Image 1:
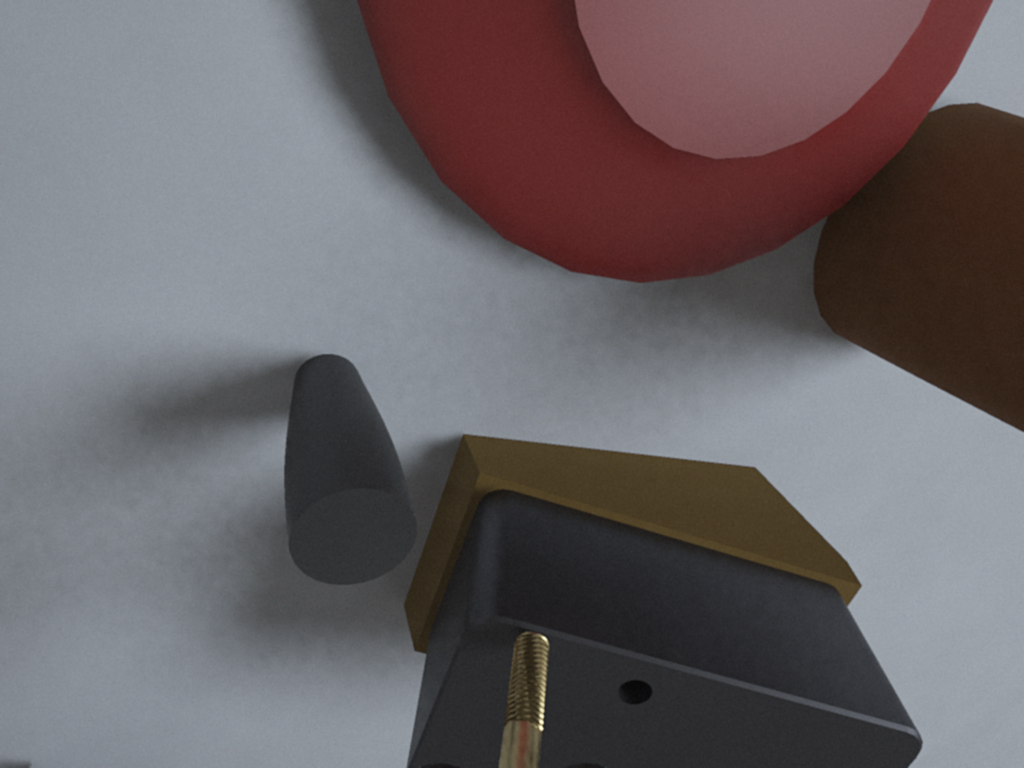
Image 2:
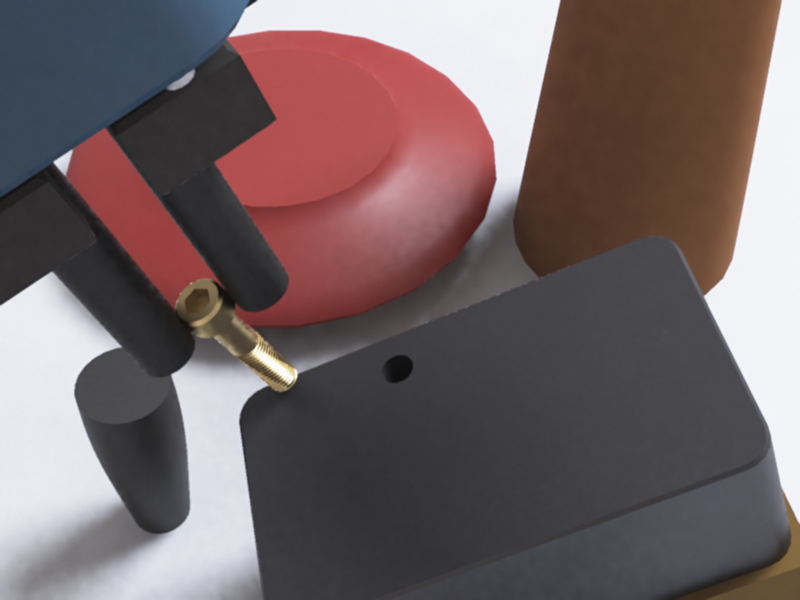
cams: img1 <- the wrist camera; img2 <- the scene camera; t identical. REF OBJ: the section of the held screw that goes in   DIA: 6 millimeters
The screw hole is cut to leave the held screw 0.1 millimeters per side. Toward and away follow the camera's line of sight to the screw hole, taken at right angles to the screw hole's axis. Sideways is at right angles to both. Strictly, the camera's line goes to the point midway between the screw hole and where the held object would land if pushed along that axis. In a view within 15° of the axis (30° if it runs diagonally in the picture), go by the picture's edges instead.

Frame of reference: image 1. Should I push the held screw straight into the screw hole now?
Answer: Not yet. Tilt the held screw's tail end 5° right and 5° closer to the camera, pivoting on its tip. Shift the held screw 17.3 mm right and 15.2 mm farther from the camera. Then push it straight in.
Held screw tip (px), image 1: x=532, y=643
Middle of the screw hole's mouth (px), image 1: x=635, y=692
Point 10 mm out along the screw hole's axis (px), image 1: x=642, y=740
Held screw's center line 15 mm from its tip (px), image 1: x=523, y=722
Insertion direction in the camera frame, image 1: [0.02, -0.43, 0.90]
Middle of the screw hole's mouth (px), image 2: x=397, y=368
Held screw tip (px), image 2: x=283, y=378
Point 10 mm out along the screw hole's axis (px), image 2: x=379, y=340
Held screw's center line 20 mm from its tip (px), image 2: x=234, y=334
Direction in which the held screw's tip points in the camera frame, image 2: [0.36, 0.45, 0.82]
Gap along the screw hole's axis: 1.8 mm
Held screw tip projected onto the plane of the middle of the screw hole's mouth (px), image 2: x=287, y=382
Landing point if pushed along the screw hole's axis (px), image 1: x=532, y=635
